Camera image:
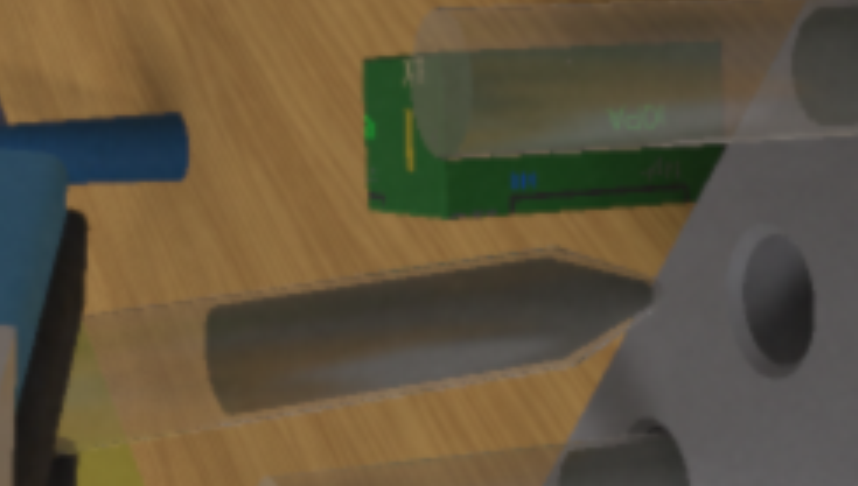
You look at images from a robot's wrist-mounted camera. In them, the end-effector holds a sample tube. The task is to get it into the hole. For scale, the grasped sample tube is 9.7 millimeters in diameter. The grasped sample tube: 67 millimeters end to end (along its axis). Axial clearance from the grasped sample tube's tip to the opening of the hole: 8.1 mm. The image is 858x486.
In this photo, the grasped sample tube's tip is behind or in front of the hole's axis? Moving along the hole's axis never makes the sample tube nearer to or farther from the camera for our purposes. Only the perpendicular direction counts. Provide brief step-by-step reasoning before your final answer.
Leading end at [655, 292], hole at [768, 301]
Gap along the axis ≈ 8.1 mm
Pushed straight in, it lands at [741, 284]
Its miss has a component of 25.6 px away from the viewer
Scale that way ≈ 6.77 px/mm
Offset = 25.6 / 6.77 = 3.8 mm
Final answer: behind

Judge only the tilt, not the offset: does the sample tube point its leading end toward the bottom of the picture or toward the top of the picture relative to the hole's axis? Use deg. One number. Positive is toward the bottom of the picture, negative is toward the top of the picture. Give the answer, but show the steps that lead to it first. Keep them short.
Leading end at [655, 292]
30 mm back along its center line: [315, 345]
If it were straight, that would be at [308, 321]
The difference has a component of 24.4 px toward the bottom of the picture
At about 13.17 px/mm, that's 24.4 / 13.17 = 1.9 mm
Its back end leans asin(1.9 / 30) = 4° that way, so its leading end points toward the top of the picture
Final answer: -4

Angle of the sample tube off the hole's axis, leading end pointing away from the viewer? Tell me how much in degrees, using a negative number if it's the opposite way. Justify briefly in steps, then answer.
If it were straight, the sample tube would be seen about 60° from end-on
It's seen about 59° from end-on
Its back end leans 60 - 59 = 1° toward the viewer, so its leading end points away from the viewer
Final answer: 1
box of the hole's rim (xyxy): [732, 235, 807, 367]
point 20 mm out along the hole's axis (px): [546, 321]
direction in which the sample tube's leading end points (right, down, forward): [0.92, -0.13, 0.36]
